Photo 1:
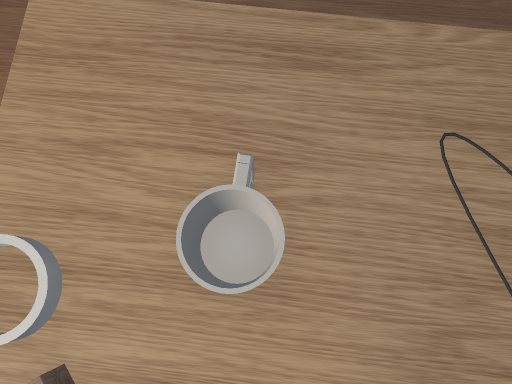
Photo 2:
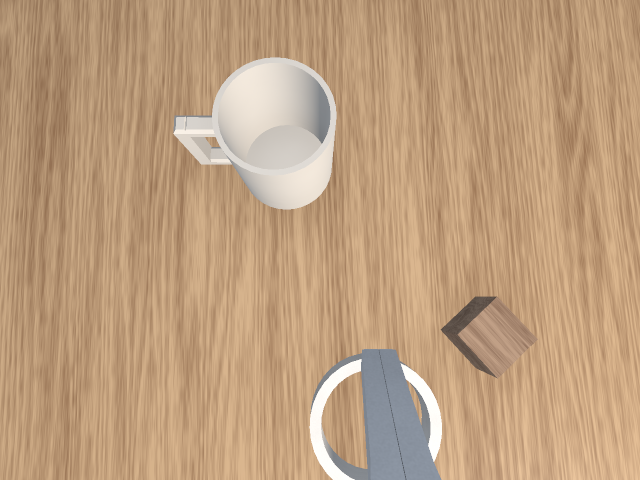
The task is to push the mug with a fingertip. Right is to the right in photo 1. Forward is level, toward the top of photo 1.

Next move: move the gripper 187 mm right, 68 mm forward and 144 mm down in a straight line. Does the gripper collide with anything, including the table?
Yes.
